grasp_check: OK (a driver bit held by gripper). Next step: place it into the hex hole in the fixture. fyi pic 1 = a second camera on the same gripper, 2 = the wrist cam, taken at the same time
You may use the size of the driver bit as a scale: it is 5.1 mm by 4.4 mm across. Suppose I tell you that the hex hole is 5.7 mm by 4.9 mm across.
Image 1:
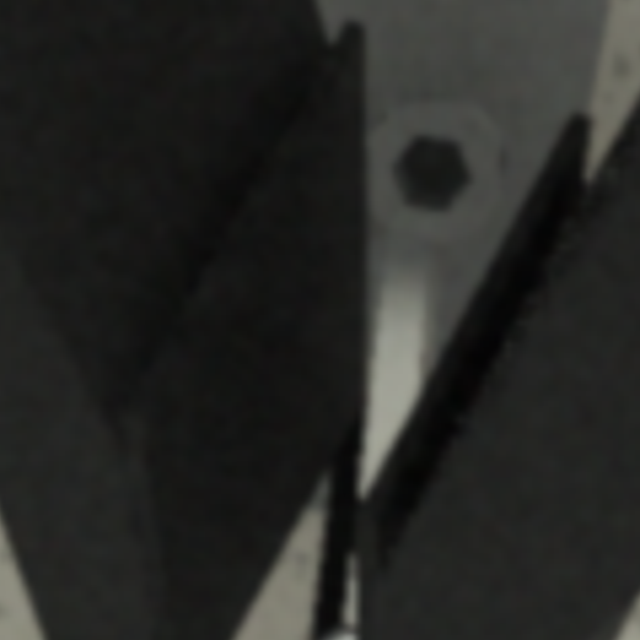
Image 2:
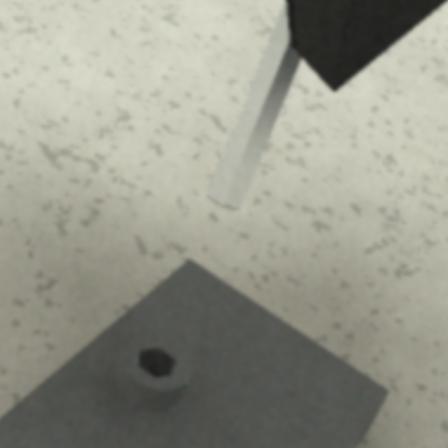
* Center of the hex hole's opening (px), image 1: [431, 173]
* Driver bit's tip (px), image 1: [398, 264]
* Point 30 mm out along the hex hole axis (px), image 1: [395, 258]
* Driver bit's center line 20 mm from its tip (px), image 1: [382, 423]
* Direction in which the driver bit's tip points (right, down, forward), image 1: [0.08, -0.58, 0.81]
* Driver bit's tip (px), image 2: [223, 200]
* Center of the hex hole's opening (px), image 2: [157, 362]
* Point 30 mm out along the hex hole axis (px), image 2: [226, 188]
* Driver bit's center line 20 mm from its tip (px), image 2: [283, 52]
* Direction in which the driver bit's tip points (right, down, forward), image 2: [-0.36, 0.89, 0.26]
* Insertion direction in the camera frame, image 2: [-0.33, 0.81, 0.49]
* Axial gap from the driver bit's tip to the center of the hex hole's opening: 28 mm
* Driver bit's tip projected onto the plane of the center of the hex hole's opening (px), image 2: [160, 358]
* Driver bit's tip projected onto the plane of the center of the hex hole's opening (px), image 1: [430, 186]
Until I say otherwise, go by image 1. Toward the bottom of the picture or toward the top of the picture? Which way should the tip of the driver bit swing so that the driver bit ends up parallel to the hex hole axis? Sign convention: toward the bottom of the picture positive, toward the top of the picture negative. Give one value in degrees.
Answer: 14
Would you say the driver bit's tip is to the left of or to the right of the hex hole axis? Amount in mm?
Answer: 0 mm
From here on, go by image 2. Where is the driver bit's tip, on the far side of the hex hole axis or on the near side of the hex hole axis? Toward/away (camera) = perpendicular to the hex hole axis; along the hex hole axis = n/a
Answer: Far side
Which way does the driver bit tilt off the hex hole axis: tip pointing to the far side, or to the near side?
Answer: Near side
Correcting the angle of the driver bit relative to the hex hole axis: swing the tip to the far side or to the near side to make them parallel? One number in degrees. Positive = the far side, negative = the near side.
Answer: 14
